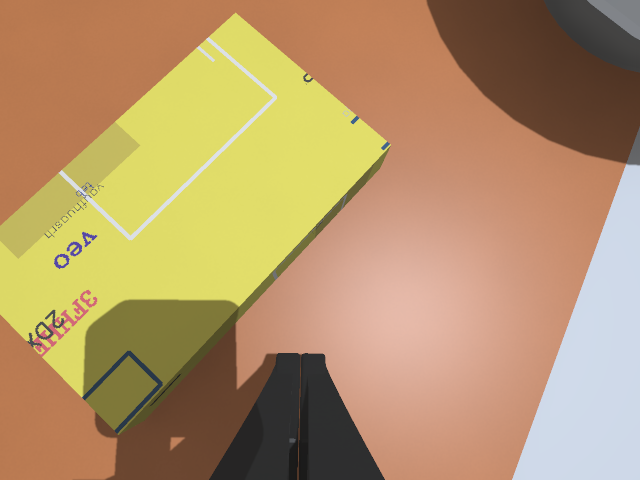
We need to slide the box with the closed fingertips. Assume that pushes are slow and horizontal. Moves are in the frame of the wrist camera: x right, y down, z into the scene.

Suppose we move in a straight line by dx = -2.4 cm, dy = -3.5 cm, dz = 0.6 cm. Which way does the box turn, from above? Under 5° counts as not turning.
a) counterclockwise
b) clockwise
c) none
c
